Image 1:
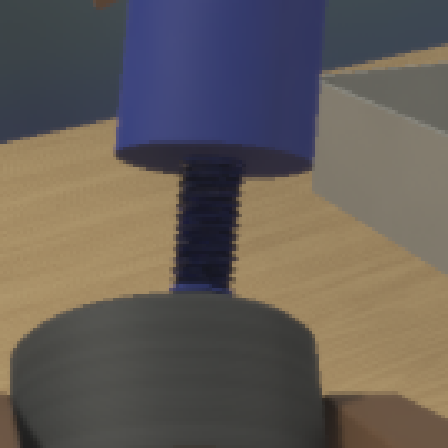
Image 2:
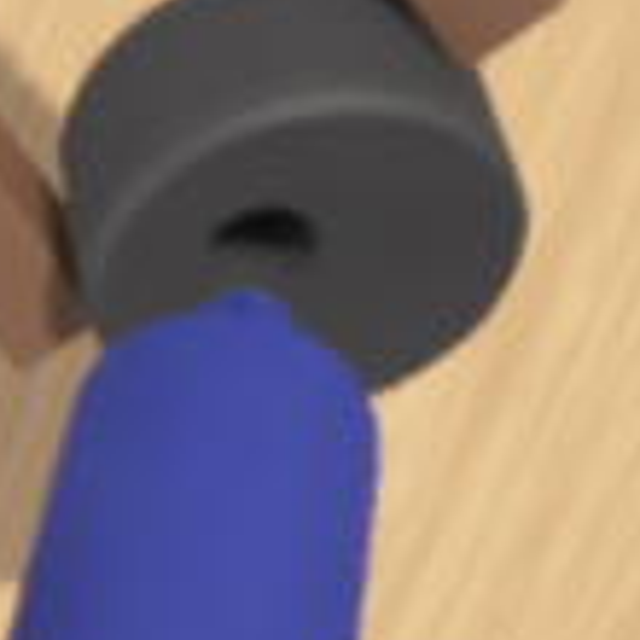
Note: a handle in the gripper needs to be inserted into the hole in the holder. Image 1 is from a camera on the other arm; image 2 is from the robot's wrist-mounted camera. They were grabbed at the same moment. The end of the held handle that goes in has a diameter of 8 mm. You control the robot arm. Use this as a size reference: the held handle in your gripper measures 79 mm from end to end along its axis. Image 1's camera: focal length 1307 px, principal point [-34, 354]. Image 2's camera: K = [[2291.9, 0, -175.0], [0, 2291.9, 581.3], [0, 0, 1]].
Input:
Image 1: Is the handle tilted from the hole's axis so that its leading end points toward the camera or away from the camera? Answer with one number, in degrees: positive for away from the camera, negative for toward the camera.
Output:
19

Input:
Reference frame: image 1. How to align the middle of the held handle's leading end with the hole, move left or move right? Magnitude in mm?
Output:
3.4 mm left

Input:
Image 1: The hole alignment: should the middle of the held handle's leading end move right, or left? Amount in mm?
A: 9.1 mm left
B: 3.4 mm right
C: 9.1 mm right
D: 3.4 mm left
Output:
D

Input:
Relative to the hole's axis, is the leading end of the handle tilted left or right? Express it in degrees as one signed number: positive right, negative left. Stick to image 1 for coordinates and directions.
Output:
-9

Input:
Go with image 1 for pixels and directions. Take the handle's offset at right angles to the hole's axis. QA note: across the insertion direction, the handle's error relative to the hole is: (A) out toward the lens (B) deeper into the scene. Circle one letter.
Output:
B

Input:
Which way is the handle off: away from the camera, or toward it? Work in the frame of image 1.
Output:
away
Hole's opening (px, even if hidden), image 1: [174, 333]
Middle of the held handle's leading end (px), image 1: [201, 293]
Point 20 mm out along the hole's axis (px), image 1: [165, 181]
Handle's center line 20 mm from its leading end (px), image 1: [215, 125]
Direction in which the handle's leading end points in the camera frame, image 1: [-0.09, 1.00, -0.02]
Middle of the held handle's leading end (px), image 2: [245, 331]
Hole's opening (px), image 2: [261, 250]
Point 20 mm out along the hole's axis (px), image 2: [309, 434]
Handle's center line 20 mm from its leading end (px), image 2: [215, 479]
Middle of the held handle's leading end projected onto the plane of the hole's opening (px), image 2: [233, 282]
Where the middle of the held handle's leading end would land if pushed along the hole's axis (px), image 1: [204, 337]

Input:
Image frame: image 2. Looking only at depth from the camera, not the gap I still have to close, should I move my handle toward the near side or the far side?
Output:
Toward the near side.
